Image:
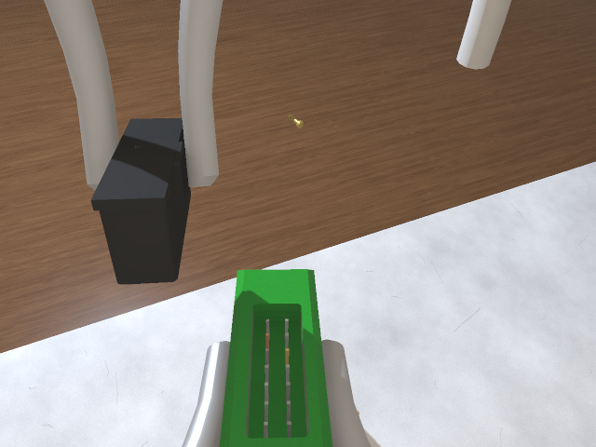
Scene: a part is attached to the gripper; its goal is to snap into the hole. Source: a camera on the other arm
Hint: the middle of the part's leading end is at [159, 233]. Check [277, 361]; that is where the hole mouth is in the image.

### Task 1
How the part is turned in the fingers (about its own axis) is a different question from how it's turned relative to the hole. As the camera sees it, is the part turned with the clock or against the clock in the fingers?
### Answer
with
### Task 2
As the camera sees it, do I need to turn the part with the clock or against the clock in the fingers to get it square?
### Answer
against
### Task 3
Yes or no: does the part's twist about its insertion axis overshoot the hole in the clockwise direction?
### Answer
No
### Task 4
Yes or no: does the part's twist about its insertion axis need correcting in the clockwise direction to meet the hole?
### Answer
Yes
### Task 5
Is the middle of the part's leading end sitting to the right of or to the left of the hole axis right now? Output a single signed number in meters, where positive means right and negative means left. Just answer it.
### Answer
-0.021
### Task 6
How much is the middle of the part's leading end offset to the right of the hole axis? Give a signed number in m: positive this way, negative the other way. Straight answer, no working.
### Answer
-0.021
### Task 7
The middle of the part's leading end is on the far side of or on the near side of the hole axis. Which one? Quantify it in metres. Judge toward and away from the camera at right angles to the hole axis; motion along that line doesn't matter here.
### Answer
0.023 m to the far side
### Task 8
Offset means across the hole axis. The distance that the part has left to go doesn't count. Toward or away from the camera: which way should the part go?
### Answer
Toward the camera
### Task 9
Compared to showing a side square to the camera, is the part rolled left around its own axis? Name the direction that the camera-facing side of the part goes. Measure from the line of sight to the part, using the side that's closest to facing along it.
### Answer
Yes
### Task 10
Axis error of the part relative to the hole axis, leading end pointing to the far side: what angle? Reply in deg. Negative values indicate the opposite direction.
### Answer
0
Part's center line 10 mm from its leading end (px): [152, 192]
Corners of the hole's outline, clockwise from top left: [252, 303], [301, 303], [310, 437], [244, 438]
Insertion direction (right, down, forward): [-0.02, 0.83, 0.56]
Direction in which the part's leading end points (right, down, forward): [-0.02, 0.83, 0.56]
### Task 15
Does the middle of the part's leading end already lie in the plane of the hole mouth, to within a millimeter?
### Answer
No
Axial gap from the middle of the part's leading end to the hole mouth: 0.017 m
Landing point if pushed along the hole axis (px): [169, 294]
